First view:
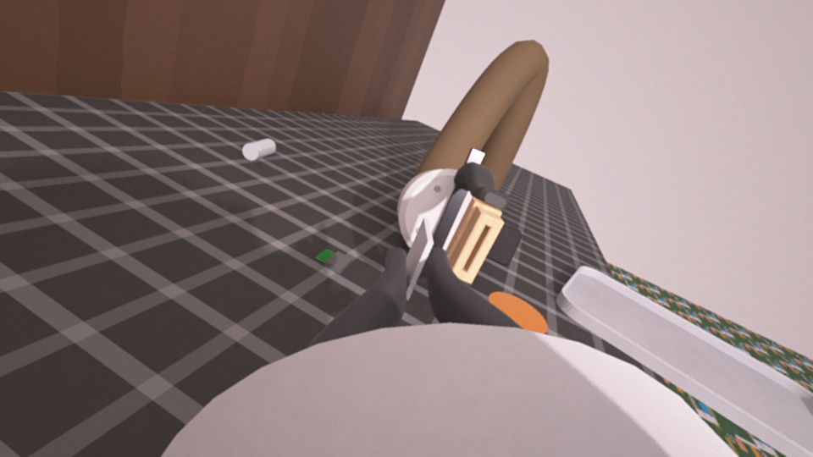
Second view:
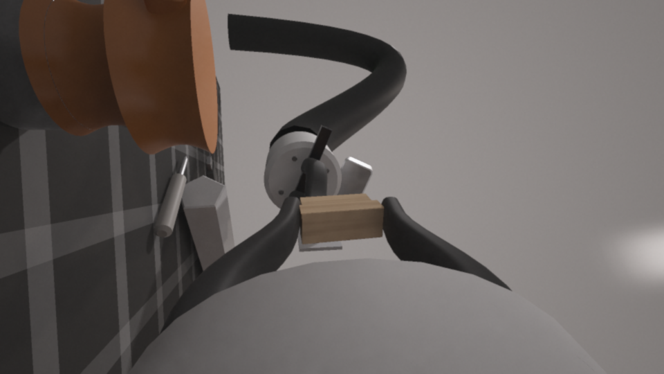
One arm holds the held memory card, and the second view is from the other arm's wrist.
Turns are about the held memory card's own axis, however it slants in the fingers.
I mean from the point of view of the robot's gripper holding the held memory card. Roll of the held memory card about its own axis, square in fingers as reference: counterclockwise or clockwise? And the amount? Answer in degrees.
Clockwise, 21 degrees
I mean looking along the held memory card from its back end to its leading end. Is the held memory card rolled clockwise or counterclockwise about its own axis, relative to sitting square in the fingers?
Clockwise
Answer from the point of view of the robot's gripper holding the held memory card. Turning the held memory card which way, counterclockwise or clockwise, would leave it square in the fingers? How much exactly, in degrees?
Counterclockwise, 21 degrees
